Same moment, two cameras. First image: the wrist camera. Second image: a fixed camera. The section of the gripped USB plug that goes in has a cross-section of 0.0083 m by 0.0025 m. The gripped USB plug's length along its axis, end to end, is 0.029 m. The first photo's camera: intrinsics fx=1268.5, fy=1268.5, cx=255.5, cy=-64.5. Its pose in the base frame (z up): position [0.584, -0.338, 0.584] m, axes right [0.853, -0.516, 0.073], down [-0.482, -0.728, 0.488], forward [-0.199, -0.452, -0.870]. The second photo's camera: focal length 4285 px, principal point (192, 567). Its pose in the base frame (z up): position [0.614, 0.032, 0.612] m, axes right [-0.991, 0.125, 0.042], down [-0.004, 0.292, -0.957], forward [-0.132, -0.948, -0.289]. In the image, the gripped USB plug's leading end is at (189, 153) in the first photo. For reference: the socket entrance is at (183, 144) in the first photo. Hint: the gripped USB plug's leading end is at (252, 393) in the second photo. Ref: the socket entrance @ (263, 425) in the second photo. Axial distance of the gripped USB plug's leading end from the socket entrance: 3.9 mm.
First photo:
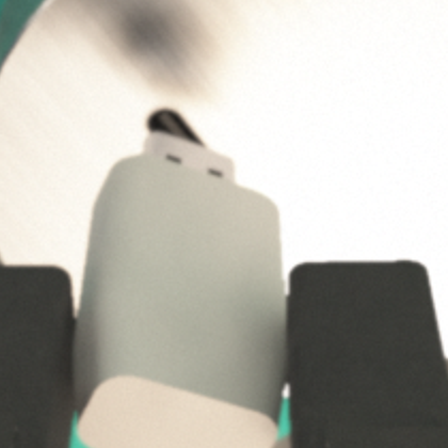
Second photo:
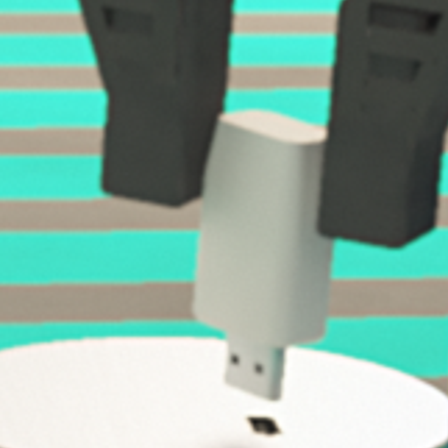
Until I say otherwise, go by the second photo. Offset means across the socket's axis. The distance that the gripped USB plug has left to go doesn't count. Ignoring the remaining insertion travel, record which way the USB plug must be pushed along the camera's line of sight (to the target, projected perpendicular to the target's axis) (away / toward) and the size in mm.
Away, 1.9 mm
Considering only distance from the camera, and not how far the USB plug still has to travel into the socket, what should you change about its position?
Move it farther from the camera
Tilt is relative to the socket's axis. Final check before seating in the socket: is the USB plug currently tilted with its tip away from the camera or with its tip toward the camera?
It is tilted with its tip 2° away from the camera.
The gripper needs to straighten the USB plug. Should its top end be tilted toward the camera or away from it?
away
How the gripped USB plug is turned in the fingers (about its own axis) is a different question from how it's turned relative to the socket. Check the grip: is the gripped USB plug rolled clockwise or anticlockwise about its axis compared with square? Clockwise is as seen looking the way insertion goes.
Clockwise
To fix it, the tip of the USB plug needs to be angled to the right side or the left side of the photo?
It needs to be angled to the right side.
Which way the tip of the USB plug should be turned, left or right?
It should be turned to the right.
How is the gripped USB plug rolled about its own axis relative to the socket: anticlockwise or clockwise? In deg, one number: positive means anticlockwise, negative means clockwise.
35
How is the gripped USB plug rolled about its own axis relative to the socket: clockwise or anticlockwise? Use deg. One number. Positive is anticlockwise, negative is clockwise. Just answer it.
35
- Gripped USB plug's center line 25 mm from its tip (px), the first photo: (179, 388)
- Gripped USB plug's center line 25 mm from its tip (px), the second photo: (274, 159)
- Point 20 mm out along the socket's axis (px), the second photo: (272, 239)
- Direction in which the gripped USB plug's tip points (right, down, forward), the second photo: [-0.08, 0.94, 0.32]
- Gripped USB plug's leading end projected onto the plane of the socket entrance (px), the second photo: (251, 429)
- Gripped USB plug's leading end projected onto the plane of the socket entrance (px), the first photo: (188, 124)
